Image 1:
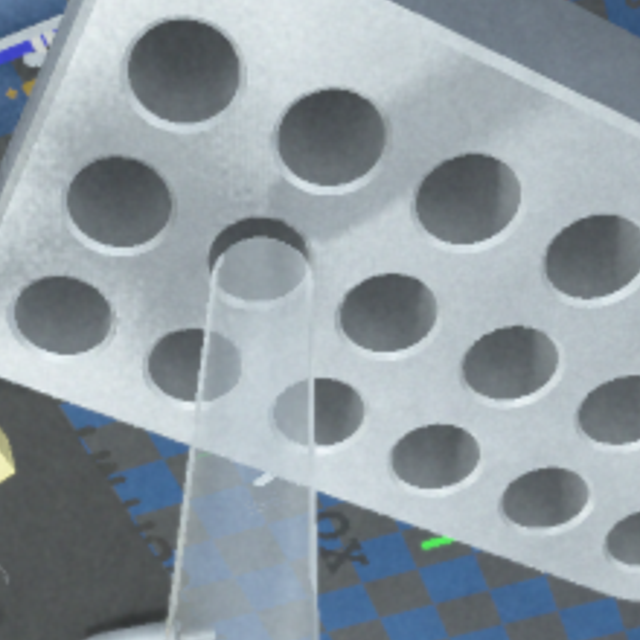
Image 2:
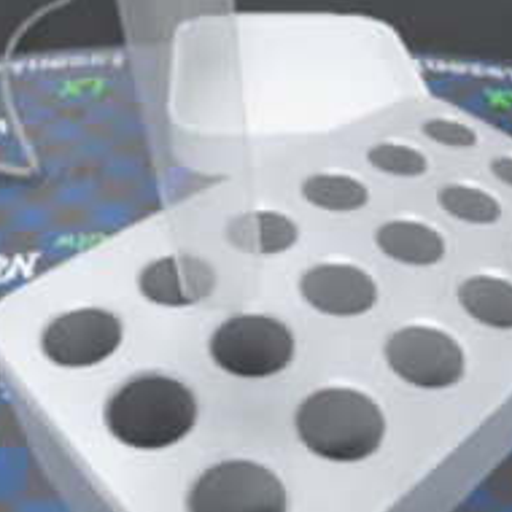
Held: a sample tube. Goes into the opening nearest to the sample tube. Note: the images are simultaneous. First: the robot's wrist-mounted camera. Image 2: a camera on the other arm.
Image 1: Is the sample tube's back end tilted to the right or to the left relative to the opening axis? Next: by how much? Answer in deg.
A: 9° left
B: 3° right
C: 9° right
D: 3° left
D
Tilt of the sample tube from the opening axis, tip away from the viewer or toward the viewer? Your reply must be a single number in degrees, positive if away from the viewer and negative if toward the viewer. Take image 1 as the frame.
4
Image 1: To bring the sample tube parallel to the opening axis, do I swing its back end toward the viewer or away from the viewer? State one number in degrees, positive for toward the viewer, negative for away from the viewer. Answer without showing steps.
-4
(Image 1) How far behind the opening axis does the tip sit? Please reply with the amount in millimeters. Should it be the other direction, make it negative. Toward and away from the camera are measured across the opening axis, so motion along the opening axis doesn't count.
-7
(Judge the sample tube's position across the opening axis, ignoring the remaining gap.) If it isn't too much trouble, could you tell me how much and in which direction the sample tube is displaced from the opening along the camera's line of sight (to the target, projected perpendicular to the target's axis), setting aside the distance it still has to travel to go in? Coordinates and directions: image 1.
7 mm toward the camera
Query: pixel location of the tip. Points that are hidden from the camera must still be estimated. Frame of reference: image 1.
(262, 278)
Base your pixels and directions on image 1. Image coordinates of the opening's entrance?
(258, 264)
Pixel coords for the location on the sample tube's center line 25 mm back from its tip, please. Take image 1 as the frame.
(257, 366)
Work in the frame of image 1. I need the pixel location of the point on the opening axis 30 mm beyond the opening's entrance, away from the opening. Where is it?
(262, 372)
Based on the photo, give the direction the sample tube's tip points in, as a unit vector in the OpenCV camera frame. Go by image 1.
[0.05, -0.53, 0.85]
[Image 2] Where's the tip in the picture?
(222, 283)
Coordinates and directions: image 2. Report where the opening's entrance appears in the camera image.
(252, 341)
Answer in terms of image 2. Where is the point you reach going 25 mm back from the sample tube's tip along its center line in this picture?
(205, 182)
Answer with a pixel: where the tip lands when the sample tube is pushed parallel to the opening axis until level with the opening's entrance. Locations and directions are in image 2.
(224, 331)
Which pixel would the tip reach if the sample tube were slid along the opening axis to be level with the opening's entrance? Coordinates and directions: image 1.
(260, 231)
